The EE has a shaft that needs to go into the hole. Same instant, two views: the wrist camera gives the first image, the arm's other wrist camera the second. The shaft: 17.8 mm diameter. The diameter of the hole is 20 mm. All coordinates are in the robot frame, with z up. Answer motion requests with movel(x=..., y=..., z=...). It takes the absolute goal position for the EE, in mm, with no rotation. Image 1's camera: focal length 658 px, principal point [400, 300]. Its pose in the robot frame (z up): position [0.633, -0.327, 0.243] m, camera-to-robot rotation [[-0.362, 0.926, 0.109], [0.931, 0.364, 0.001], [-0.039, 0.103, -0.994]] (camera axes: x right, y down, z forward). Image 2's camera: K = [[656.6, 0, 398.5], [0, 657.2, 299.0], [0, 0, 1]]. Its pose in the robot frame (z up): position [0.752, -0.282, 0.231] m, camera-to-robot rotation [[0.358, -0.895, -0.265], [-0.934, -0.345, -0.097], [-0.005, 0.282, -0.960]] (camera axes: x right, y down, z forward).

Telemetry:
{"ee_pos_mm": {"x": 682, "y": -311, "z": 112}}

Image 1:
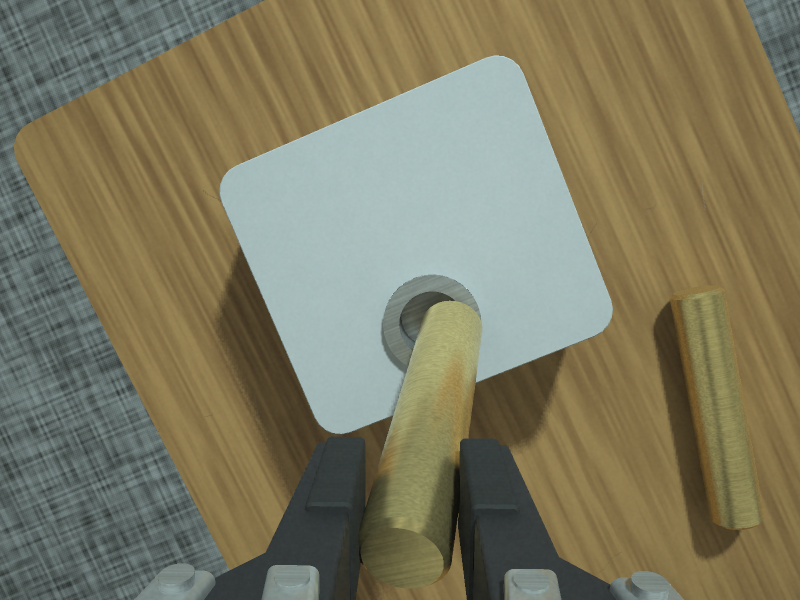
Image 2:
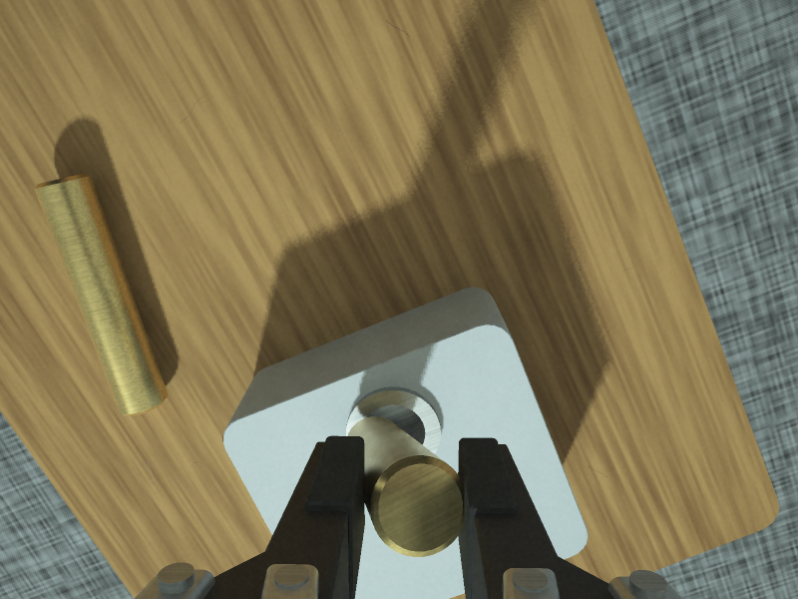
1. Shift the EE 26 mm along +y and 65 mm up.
movel(x=682, y=-285, z=177)
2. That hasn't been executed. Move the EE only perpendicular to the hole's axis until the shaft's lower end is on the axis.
movel(x=685, y=-316, z=112)
